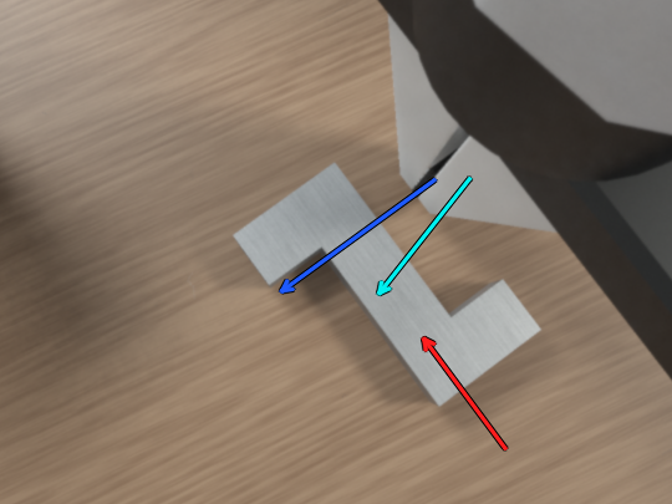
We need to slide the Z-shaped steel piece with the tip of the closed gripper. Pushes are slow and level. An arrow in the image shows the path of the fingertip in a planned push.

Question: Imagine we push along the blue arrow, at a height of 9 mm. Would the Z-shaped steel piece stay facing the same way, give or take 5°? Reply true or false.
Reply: false
